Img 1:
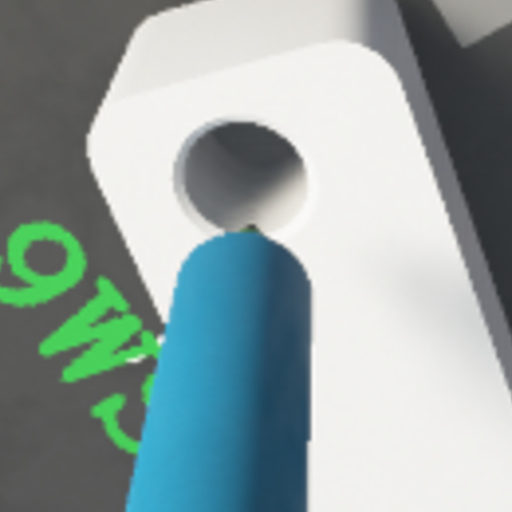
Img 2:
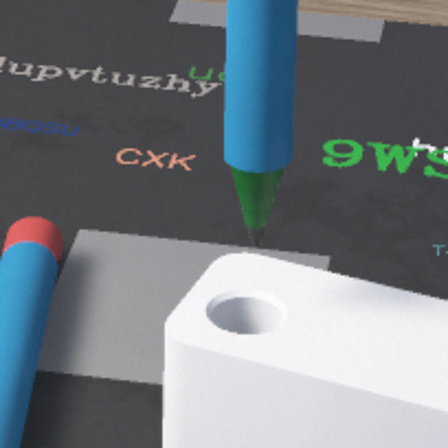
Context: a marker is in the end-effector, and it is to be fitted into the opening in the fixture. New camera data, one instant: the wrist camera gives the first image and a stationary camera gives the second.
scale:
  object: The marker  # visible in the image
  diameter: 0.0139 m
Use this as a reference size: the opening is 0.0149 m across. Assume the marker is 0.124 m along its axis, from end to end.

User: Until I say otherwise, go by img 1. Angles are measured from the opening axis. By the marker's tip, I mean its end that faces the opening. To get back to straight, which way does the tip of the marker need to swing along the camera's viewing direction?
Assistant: Toward the camera
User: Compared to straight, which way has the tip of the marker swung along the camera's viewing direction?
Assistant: Away from the camera
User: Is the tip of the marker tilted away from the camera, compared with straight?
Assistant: Yes
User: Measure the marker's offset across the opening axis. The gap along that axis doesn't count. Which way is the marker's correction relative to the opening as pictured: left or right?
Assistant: Left
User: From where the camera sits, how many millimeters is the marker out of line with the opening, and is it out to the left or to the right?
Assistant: 2 mm, to the right
